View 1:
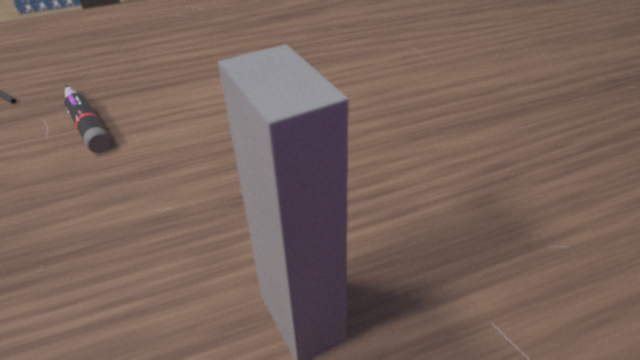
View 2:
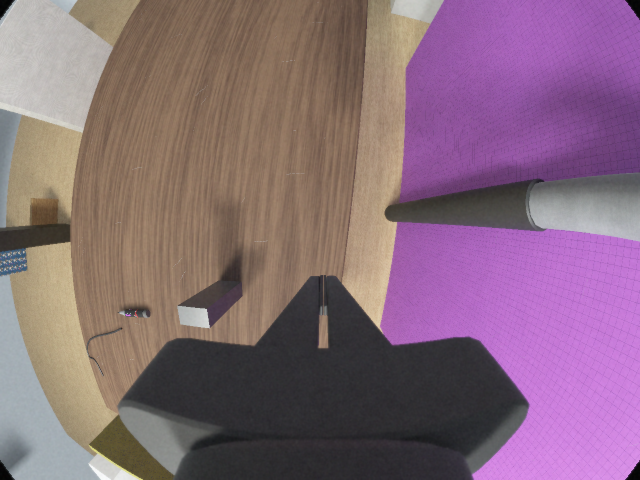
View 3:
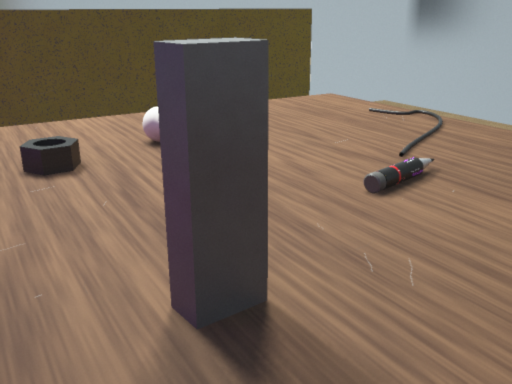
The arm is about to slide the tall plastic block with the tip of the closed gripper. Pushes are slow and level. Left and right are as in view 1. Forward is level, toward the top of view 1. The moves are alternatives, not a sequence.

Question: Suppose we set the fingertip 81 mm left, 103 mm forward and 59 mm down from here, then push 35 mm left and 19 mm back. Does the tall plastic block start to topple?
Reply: Yes

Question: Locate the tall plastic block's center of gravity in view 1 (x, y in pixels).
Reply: (292, 225)

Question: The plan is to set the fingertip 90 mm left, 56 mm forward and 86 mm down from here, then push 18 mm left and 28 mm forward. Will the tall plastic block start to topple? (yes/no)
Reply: yes

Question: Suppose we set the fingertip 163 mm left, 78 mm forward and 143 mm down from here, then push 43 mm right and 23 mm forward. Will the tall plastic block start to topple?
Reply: No

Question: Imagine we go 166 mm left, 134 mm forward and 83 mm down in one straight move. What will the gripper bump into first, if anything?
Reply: The tall plastic block

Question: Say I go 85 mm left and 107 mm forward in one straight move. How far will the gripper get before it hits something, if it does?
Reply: All the way

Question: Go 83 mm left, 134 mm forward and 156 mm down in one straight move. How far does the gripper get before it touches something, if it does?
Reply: About 204 mm
